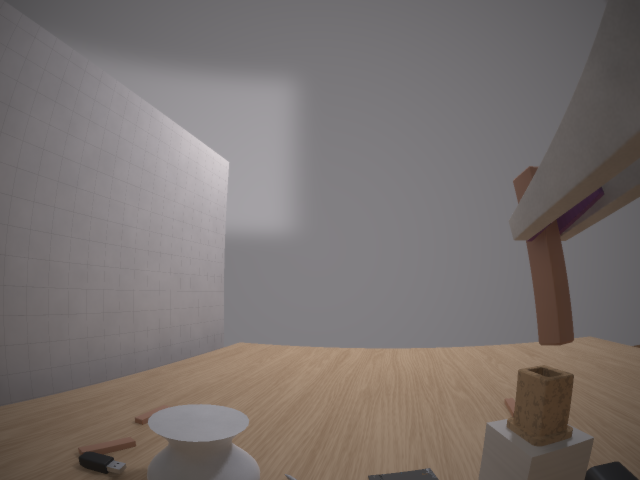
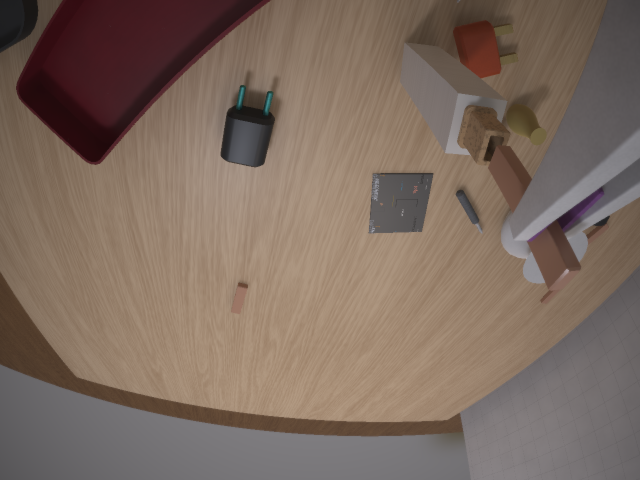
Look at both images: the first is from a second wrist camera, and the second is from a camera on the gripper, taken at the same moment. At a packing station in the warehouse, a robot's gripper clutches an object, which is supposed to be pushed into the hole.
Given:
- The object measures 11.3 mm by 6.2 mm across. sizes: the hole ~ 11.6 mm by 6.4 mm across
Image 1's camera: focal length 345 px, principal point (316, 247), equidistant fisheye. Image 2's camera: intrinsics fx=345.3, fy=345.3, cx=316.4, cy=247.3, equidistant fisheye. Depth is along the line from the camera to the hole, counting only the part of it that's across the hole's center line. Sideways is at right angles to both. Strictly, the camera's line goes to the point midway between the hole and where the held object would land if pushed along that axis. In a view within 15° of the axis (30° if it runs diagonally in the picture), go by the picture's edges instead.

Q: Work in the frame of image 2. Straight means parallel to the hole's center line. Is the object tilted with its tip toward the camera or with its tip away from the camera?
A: It's tilted 7° with its tip toward the camera.
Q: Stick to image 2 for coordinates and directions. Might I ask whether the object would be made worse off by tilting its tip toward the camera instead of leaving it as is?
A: Yes
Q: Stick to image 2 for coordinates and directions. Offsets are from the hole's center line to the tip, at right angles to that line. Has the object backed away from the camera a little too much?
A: No
